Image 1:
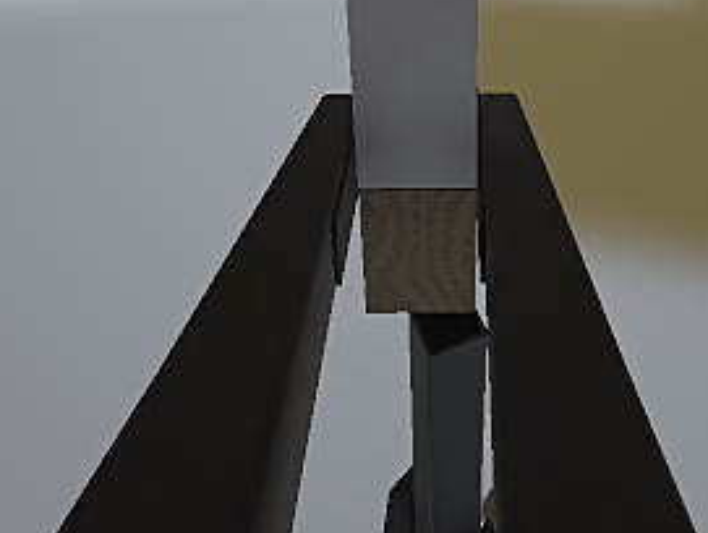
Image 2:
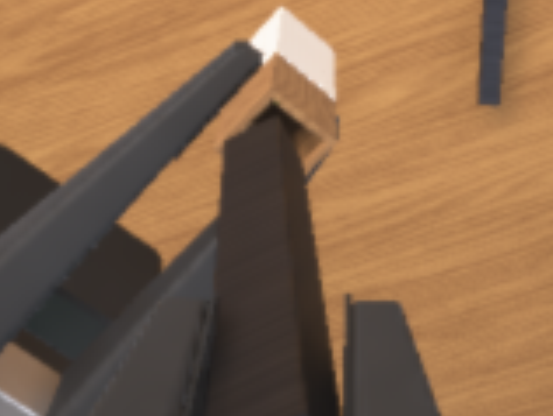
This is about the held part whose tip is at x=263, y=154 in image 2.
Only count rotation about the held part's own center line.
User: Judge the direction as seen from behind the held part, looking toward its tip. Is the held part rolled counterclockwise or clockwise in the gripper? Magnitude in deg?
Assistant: 27° counterclockwise
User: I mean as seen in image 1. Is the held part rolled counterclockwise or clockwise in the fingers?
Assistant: clockwise
